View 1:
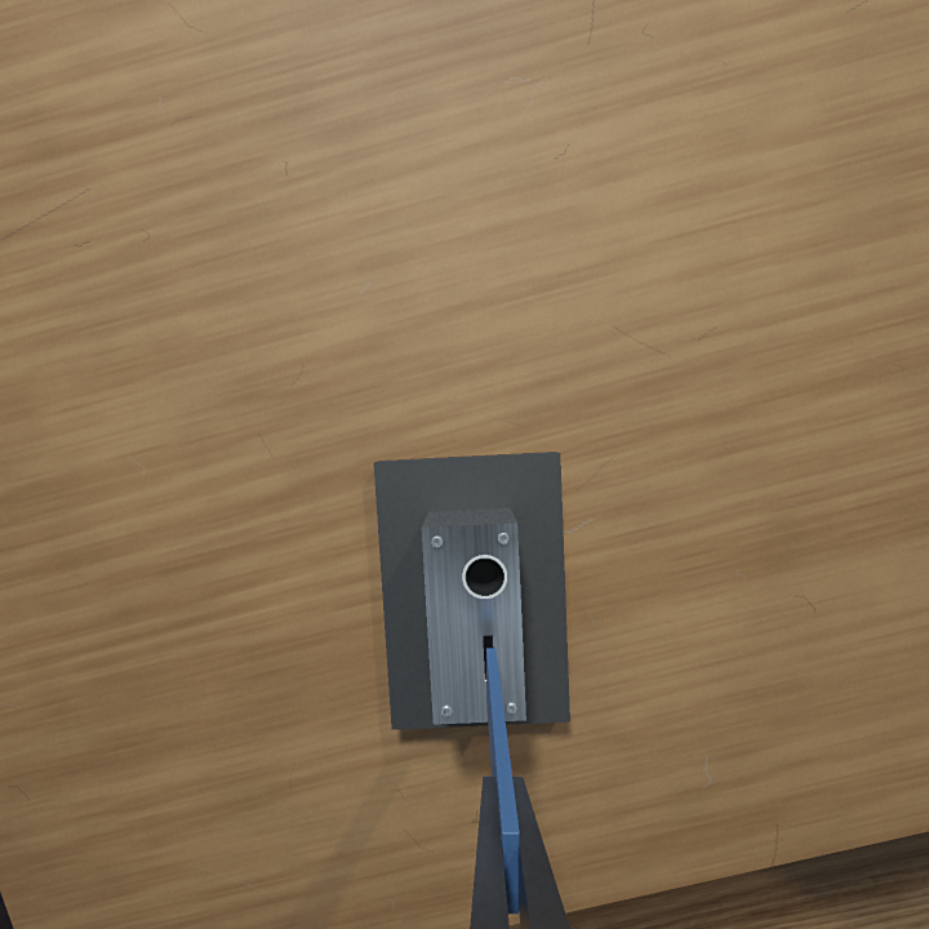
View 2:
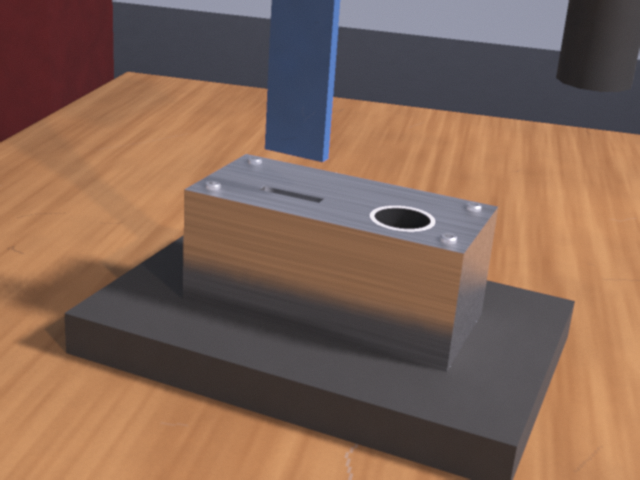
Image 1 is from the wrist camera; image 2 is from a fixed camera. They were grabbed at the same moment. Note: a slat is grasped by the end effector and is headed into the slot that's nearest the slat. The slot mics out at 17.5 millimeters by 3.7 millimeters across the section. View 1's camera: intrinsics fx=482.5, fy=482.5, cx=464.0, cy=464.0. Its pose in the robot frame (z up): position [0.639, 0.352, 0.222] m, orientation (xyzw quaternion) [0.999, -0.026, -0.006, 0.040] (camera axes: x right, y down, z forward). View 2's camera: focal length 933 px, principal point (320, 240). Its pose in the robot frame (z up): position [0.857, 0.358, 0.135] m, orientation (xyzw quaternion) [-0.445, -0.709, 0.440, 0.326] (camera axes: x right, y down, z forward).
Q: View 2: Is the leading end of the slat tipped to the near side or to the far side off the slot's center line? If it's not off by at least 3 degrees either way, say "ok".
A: ok
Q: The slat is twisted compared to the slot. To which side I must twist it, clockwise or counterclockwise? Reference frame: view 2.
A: Counterclockwise
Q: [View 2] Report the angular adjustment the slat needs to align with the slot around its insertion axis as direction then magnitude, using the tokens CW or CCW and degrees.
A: CCW 3
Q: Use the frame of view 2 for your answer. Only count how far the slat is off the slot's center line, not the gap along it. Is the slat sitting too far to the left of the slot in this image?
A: No
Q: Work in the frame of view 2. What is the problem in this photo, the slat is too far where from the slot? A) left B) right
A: B
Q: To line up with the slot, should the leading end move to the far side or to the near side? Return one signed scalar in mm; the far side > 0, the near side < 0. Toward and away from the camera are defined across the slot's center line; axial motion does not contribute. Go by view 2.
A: 0.6
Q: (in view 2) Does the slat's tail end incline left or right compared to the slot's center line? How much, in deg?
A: 0 degrees
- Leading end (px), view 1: (490, 671)
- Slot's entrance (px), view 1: (488, 658)
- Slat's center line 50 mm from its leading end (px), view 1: (500, 772)
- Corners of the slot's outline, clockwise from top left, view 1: (482, 636), (492, 635), (494, 680), (485, 680)
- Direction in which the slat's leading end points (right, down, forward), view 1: [0.01, -0.08, 1.00]
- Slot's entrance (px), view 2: (291, 193)
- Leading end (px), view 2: (296, 154)
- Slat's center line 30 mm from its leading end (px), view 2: (303, 40)
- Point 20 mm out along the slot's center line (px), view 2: (295, 121)
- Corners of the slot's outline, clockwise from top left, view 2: (258, 189), (264, 185), (323, 198), (318, 202)
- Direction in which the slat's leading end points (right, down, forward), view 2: [-0.07, 0.91, 0.40]
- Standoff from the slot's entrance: 11.3 mm
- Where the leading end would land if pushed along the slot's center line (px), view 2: (293, 194)
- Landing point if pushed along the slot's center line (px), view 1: (489, 656)
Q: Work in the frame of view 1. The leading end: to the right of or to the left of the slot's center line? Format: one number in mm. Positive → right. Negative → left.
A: 0.3
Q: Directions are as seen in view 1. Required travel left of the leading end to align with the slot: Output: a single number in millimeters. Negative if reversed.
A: 0.3
